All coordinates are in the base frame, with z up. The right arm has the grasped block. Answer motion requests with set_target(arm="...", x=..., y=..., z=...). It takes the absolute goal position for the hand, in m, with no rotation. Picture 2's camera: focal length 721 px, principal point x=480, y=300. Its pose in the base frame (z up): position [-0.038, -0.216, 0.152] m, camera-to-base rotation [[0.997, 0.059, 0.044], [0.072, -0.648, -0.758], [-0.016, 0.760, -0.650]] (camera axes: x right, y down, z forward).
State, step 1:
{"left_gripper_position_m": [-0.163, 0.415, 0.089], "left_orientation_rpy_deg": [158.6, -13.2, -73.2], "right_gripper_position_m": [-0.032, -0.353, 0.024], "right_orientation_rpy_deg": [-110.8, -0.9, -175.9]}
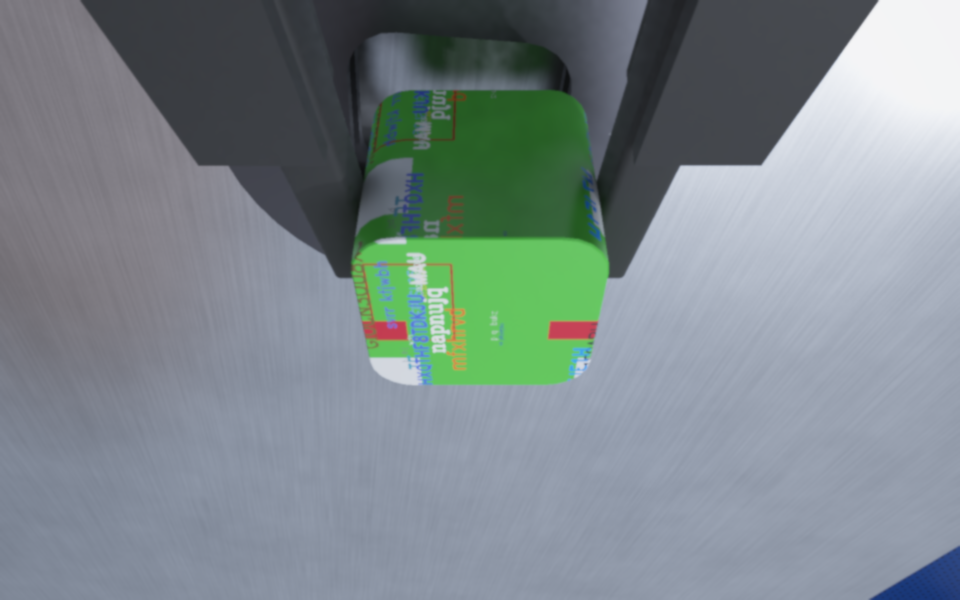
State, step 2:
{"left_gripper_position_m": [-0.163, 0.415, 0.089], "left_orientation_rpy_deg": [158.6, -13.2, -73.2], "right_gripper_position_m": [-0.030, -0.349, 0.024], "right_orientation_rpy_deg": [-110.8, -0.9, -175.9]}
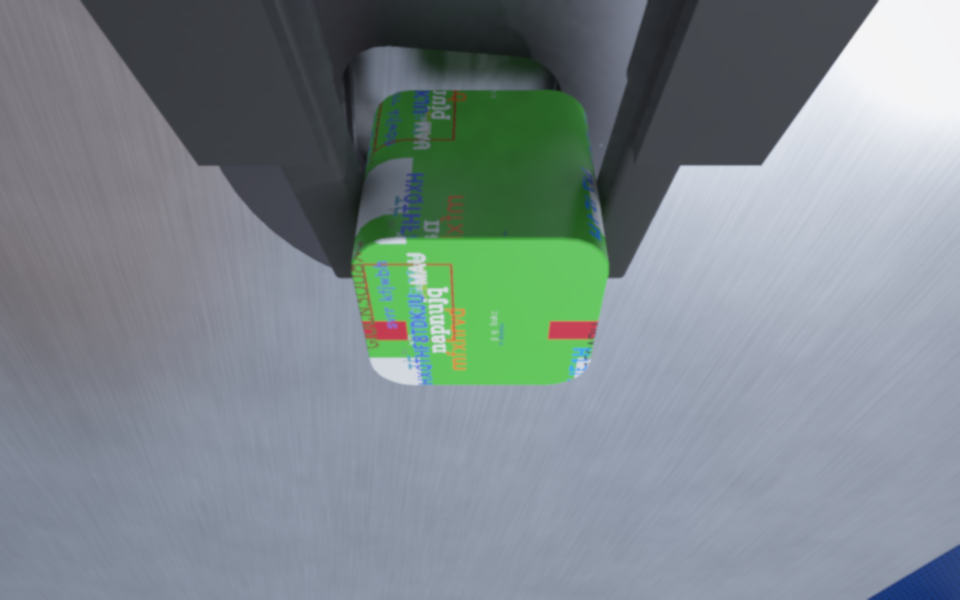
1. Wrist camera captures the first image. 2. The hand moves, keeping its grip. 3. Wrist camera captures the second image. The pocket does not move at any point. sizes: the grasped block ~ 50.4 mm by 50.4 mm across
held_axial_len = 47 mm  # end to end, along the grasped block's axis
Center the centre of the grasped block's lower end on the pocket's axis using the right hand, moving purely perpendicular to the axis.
set_target(arm="right", x=-0.038, y=-0.352, z=0.024)
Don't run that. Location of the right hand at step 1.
[-0.032, -0.353, 0.024]
